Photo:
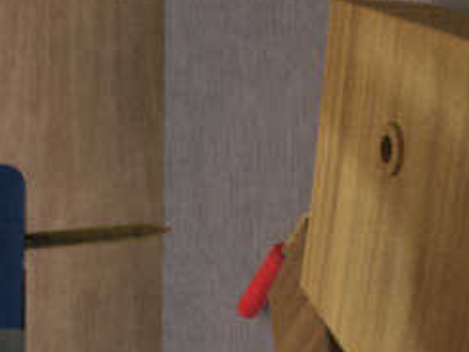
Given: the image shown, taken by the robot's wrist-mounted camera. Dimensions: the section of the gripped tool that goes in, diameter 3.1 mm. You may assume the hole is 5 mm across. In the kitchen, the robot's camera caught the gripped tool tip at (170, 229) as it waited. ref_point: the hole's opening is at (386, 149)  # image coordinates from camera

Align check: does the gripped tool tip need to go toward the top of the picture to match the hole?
yes
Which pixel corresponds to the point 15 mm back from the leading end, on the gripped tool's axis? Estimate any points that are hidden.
(85, 236)
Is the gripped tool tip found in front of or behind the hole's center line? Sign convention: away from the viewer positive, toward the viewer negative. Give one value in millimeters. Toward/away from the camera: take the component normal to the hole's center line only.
7
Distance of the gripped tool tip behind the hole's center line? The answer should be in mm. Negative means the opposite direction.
7
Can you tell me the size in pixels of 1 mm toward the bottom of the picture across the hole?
5.9
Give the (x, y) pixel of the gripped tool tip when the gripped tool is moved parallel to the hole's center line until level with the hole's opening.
(369, 227)
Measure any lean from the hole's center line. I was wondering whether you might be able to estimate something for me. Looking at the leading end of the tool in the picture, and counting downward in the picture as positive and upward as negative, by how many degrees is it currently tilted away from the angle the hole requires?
-6°
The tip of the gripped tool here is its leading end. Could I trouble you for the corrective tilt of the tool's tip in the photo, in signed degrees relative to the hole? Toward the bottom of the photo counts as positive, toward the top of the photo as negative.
+6°
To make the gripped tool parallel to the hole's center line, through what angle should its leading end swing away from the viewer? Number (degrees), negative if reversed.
21
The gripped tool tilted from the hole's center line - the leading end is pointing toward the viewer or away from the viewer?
toward
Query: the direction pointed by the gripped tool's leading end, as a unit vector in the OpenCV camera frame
[0.96, -0.11, -0.25]
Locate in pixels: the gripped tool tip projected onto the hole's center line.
(178, 146)
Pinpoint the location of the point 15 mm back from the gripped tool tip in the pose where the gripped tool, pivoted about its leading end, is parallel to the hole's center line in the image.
(80, 228)
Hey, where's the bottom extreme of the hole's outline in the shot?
(386, 164)
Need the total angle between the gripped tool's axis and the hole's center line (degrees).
22
